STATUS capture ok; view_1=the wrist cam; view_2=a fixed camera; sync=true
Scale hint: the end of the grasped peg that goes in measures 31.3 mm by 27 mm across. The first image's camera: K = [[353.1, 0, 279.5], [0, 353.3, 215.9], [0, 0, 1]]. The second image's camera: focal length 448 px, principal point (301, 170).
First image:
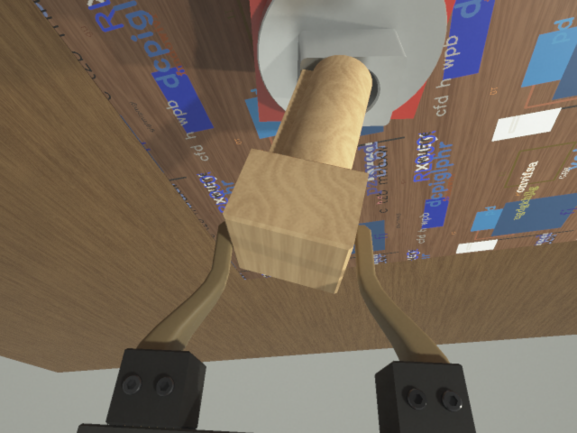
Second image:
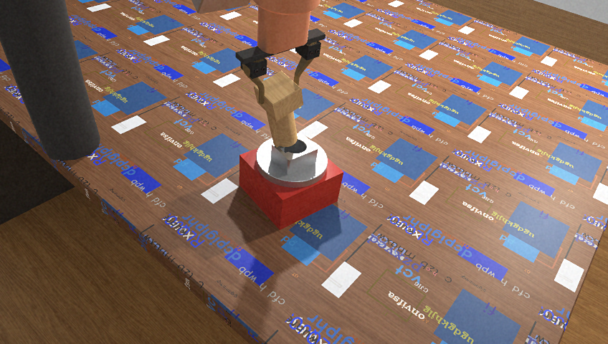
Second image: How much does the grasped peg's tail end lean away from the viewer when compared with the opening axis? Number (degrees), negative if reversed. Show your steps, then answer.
Leading end at (286, 138)
50 mm back along its center line: (281, 111)
If it were straight, that would be at (290, 104)
The difference has a component of 5.9 px toward the viewer
At about 0.48 px/mm, that's 5.9 / 0.48 = 12.3 mm
Its tail end leans asin(12.3 / 50) = 14° that way, so its leading end points away from the viewer
=> -14
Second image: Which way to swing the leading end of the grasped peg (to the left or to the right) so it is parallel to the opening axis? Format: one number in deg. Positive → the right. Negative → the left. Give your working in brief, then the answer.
Leading end at (286, 138)
50 mm back along its center line: (281, 111)
If it were straight, that would be at (290, 104)
The difference has a component of 7.5 px to the left
At about 0.86 px/mm, that's 7.5 / 0.86 = 8.7 mm
Its tail end leans asin(8.7 / 50) = 10° that way, so its leading end points to the right
=> -10
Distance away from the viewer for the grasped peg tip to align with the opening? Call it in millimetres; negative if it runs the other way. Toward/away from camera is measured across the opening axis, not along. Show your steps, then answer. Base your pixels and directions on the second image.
The second image: leading end at (286, 138), opening at (295, 145)
The first image: leading end at (341, 82), opening at (348, 94)
Let g be the gap along the axis, d the offset away from the second image's camera, and s the offset to the right in the second image
s ≈ -11.3 mm
In the second image it looks 7.9 mm out along the axis: 0.79 g + 0.62 d + 0.01 s = 7.9
In the first image it looks -5.9 mm out along the axis: 0.6 g - 0.43 d + 0.67 s = -5.9
Solving: g = 6.3 mm, d = 4.9 mm
=> -4.9
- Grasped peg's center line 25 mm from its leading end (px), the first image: (328, 121)
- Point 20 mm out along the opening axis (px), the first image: (353, 122)
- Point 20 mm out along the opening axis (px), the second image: (296, 133)
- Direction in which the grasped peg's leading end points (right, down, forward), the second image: [0.09, 0.57, 0.82]
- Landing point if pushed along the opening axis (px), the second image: (286, 142)
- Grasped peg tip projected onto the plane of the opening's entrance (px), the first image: (339, 74)
